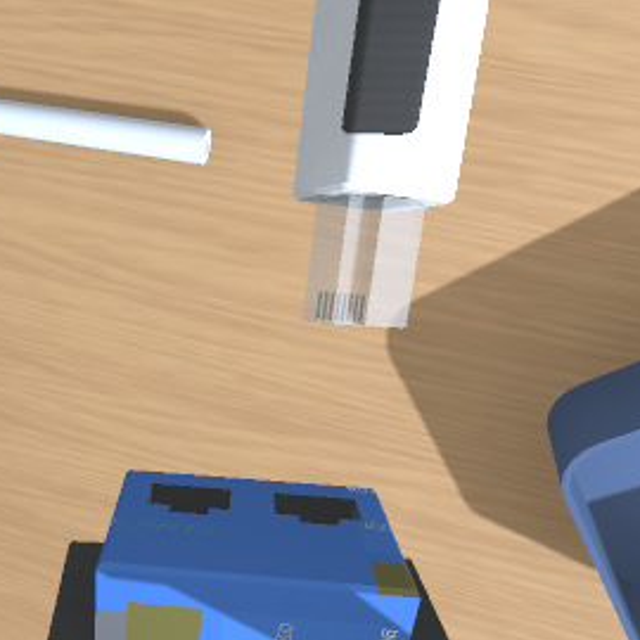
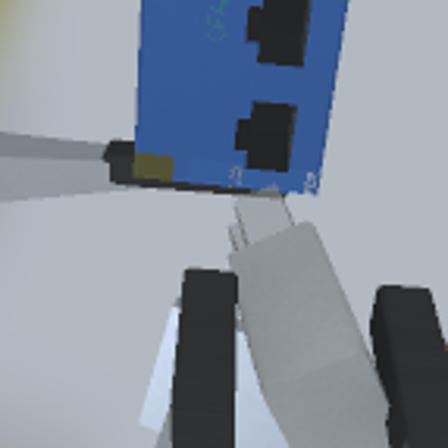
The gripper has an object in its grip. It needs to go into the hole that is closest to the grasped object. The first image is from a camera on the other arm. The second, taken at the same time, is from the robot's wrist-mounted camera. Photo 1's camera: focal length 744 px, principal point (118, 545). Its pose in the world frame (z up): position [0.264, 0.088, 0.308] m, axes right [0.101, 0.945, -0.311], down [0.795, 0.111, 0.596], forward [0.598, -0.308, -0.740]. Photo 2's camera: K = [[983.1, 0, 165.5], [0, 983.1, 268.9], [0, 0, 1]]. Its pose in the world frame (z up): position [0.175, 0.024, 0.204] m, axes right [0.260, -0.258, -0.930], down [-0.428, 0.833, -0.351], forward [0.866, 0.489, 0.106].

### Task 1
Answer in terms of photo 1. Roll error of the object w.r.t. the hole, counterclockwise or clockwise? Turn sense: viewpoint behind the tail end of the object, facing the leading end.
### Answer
Counterclockwise

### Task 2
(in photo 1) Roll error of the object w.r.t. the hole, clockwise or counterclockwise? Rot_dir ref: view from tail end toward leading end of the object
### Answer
Counterclockwise

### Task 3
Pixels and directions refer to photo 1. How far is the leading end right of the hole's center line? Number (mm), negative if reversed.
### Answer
+0.7

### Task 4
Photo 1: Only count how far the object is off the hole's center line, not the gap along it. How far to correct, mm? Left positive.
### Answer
0.7 mm

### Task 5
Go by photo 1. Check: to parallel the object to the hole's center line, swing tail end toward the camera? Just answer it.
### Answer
Yes

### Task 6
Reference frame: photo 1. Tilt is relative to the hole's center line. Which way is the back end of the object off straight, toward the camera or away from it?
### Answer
Away from the camera, by 12°.
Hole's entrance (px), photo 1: (316, 506)
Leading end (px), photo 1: (353, 325)
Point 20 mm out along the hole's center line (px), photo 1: (339, 373)
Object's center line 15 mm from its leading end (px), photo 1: (371, 201)
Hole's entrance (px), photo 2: (270, 137)
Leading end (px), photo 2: (268, 223)
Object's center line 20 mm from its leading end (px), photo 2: (296, 305)
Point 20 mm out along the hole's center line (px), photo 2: (267, 196)
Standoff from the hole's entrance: 26.5 mm
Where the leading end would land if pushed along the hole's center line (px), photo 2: (272, 142)
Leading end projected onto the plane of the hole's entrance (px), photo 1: (321, 505)
